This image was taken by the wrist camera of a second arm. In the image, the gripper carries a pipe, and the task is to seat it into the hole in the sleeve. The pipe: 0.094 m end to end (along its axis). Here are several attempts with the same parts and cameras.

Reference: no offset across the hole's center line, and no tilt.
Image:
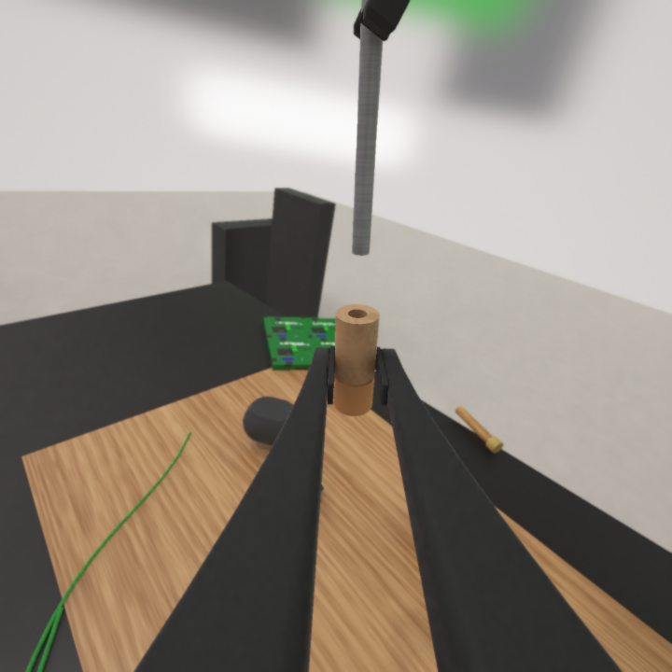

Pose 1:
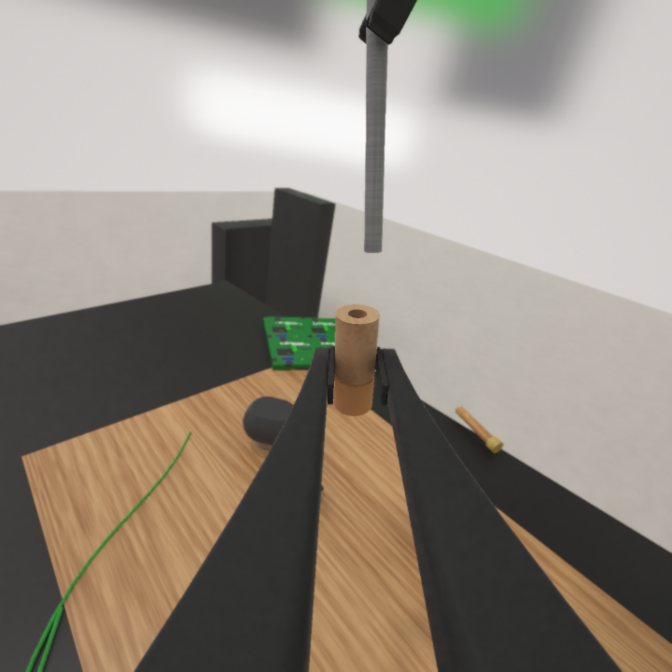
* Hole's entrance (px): [357, 313]
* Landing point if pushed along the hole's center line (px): [368, 314]
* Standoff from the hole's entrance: 25.8 mm

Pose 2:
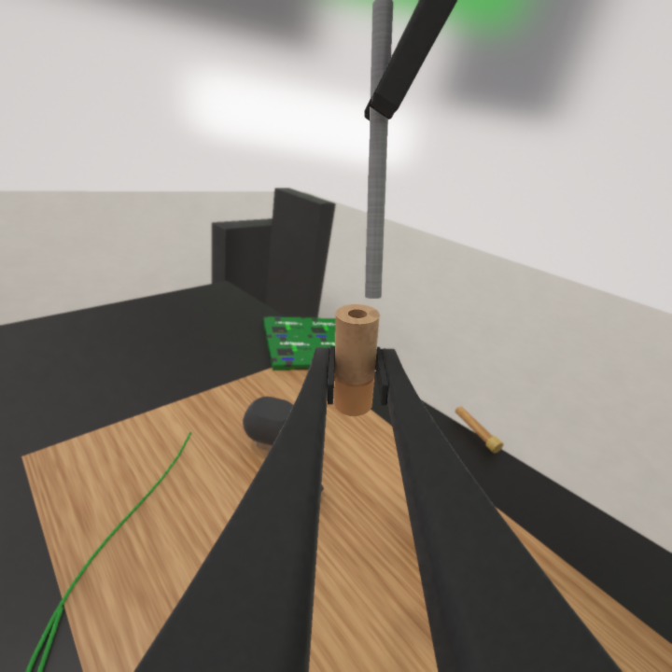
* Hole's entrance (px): [357, 313]
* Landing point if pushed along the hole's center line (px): [371, 313]
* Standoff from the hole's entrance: 7.1 mm

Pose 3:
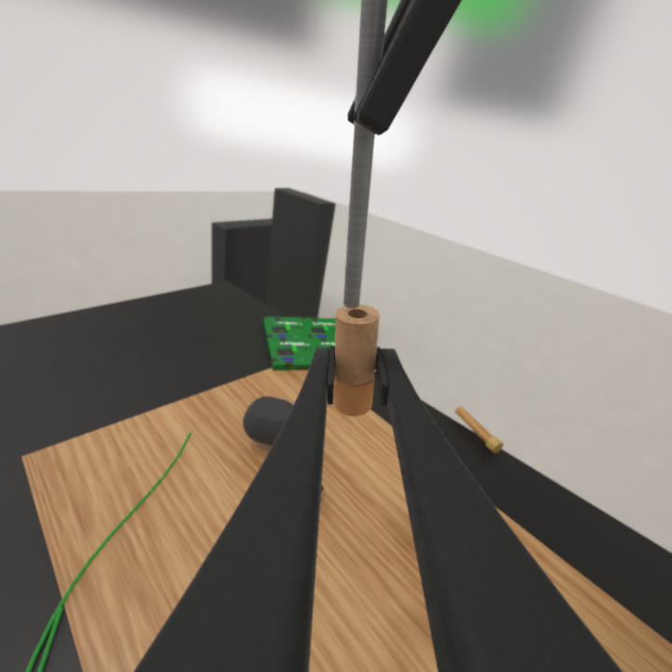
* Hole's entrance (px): [357, 313]
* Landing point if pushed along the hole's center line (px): [351, 310]
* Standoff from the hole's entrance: 3.2 mm

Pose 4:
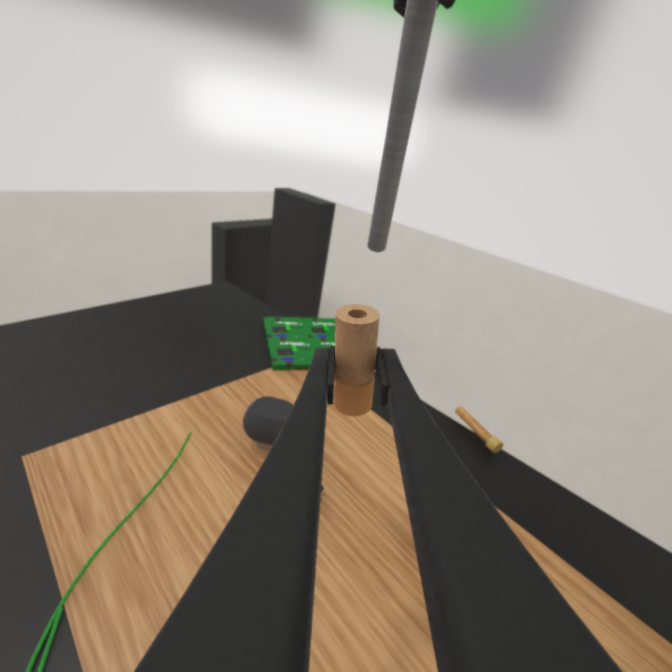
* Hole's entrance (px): [357, 313]
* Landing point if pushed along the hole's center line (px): [371, 321]
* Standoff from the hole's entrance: 29.4 mm

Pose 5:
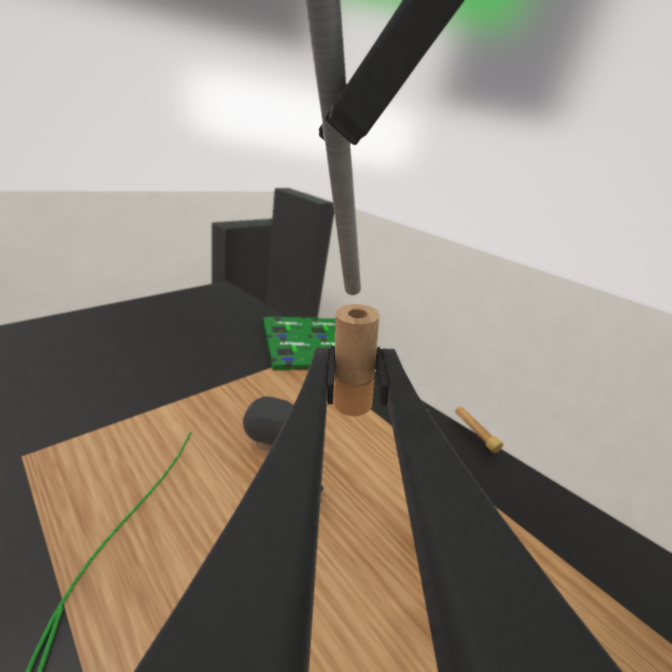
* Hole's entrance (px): [357, 313]
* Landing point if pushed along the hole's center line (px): [352, 309]
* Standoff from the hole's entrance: 9.3 mm
